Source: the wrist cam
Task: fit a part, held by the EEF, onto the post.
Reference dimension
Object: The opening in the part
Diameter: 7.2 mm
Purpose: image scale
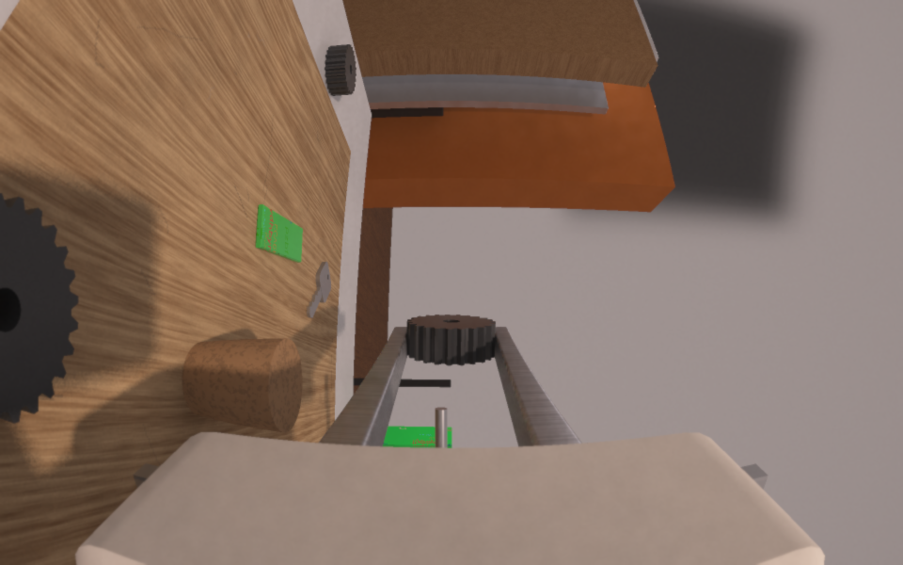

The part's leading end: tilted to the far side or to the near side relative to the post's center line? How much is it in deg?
7° to the far side
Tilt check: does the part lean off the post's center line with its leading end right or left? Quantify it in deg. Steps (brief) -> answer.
Leading end at (450, 354)
10 mm back along its center line: (451, 331)
If it were straight, that would be at (450, 330)
The difference has a component of 0.4 px right
At about 2.36 px/mm, that's 0.4 / 2.36 = 0.2 mm
Its tail end leans asin(0.2 / 10) = 1° that way, so its leading end points left
=> 1° left
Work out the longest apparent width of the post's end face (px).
12
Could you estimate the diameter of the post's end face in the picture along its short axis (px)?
3
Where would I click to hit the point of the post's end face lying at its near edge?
(440, 410)
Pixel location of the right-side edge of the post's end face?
(447, 408)
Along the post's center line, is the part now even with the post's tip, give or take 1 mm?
No
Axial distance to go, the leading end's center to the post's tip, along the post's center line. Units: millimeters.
24.1 mm
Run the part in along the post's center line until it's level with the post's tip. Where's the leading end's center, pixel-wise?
(450, 408)
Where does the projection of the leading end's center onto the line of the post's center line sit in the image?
(440, 354)
